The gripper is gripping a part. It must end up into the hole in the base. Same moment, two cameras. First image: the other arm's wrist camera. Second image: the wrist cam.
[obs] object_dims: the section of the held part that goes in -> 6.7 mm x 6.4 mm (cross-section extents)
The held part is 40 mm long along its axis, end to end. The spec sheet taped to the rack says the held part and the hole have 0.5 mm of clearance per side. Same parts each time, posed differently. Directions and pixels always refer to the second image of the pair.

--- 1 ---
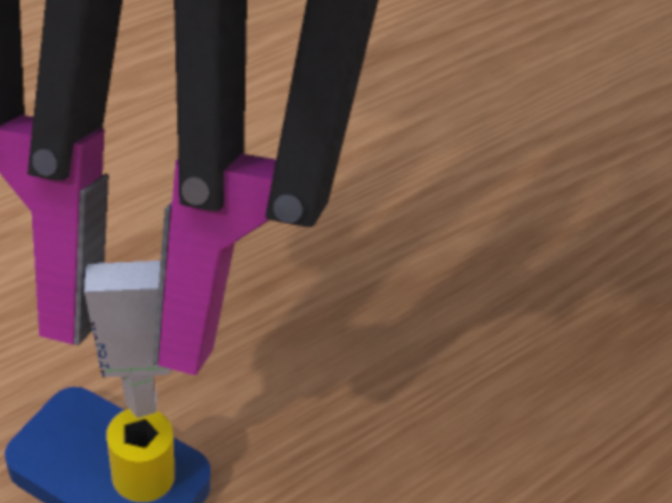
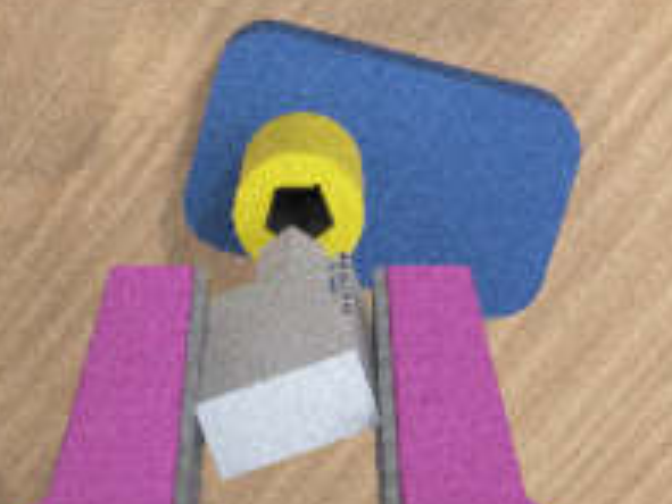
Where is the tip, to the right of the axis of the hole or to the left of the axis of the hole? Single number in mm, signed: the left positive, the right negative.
0.3
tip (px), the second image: (292, 257)

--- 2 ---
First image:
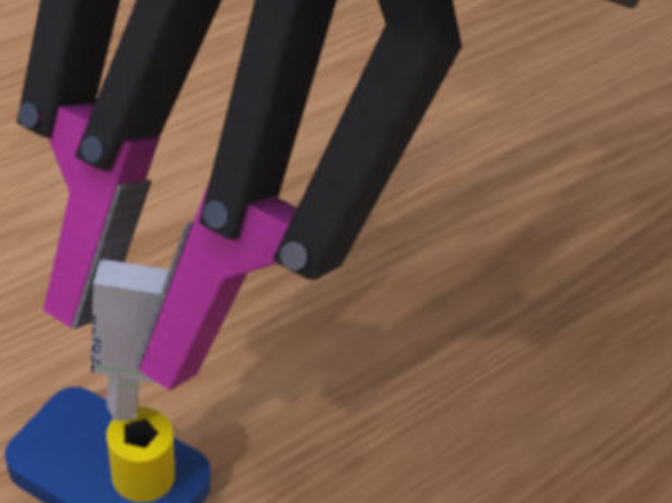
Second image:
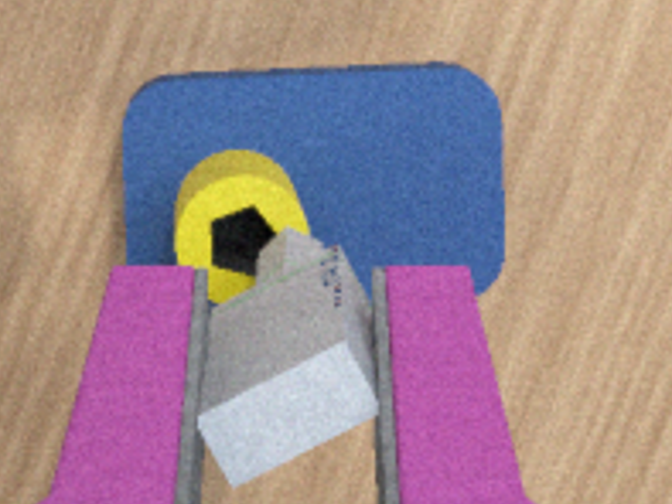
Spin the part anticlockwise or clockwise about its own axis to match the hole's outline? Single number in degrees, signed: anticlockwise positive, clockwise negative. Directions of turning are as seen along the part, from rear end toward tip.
-26
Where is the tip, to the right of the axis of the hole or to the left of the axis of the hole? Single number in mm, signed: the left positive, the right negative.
-5.0
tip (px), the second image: (292, 257)

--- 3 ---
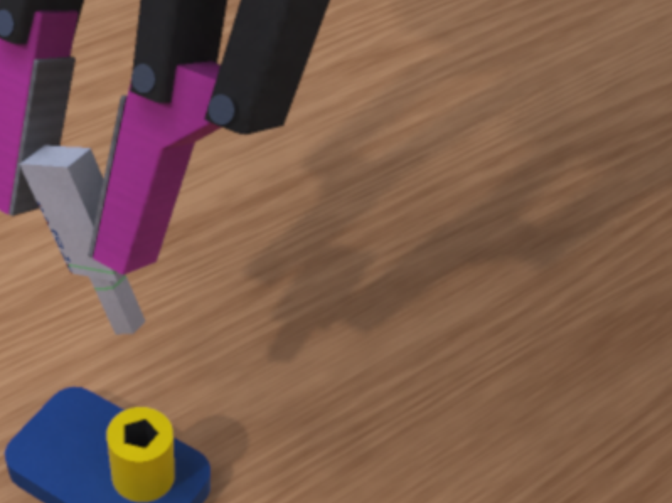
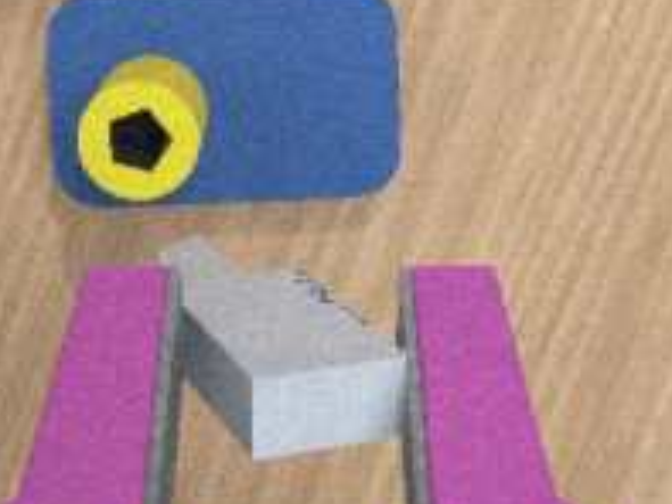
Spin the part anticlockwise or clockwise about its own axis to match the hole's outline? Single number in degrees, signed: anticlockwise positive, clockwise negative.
2
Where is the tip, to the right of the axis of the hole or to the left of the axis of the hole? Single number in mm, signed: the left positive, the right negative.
-9.3
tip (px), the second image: (186, 265)
